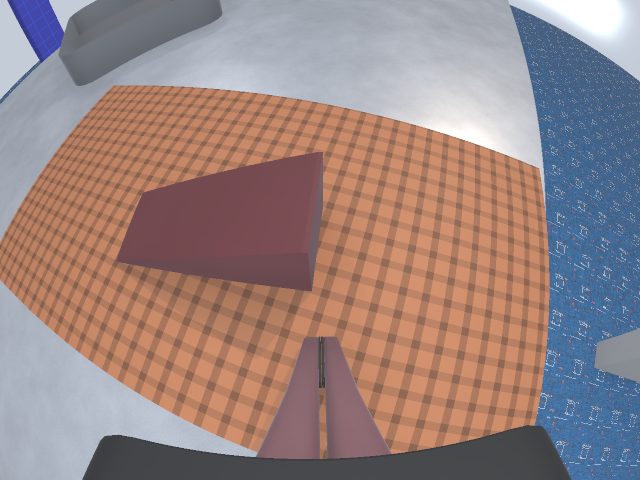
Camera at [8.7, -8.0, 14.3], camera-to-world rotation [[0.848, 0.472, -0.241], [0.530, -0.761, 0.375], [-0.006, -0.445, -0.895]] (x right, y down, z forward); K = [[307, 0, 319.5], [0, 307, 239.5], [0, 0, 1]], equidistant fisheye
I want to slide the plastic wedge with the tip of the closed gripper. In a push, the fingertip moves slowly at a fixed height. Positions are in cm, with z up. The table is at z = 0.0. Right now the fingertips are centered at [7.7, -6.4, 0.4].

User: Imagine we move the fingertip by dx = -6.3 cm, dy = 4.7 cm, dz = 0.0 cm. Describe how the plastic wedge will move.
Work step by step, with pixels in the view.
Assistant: The push goes from [320, 339] to [268, 201].
In the view, it goes mostly up.
The center of mass is at [234, 225]. Projected to the push's height, it's at [239, 235].
The push's line passes right of the center of mass.
Pushing up, right of the center of mass, turns it counterclockwise.
Answer: It slides, and turns counterclockwise by about 35° (seen from above).

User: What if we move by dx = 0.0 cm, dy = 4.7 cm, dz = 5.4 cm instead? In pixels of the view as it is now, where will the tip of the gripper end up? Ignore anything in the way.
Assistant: [393, 195]

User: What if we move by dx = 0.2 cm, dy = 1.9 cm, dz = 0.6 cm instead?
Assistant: [348, 303]

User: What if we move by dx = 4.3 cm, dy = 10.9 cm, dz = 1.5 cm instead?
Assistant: [490, 195]

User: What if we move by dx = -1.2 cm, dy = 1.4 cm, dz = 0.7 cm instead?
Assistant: [314, 297]

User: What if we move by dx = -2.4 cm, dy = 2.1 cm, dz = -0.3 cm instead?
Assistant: [301, 278]
